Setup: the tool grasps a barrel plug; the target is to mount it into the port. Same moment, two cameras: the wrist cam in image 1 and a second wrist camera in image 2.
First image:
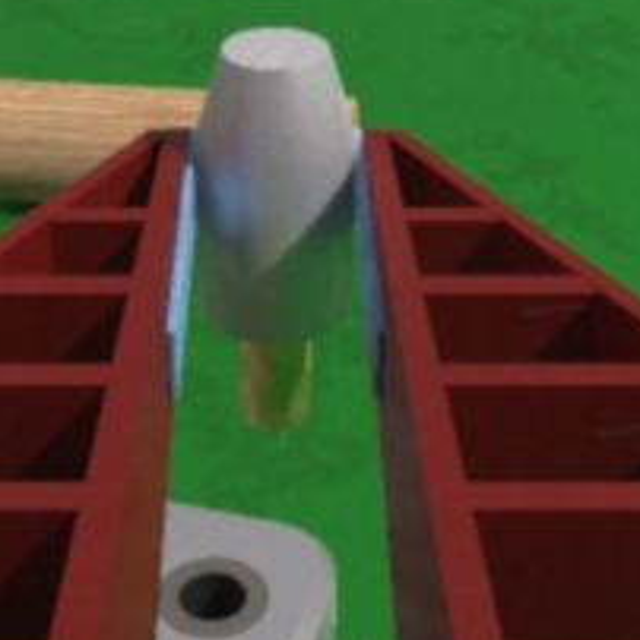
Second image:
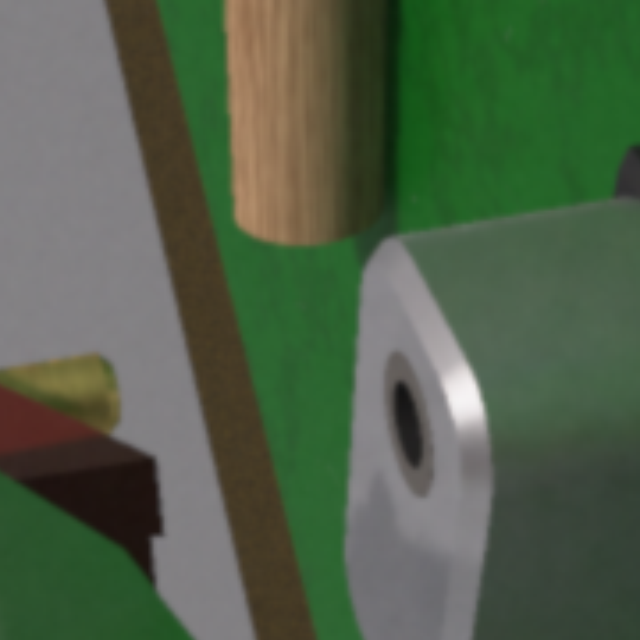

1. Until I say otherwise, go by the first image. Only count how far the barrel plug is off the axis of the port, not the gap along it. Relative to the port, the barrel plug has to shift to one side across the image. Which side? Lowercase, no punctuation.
left
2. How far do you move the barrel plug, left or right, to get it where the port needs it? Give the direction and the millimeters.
5.4 mm left
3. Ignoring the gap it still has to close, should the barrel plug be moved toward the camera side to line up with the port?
Yes
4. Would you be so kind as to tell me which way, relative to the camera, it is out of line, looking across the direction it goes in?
Away from the camera
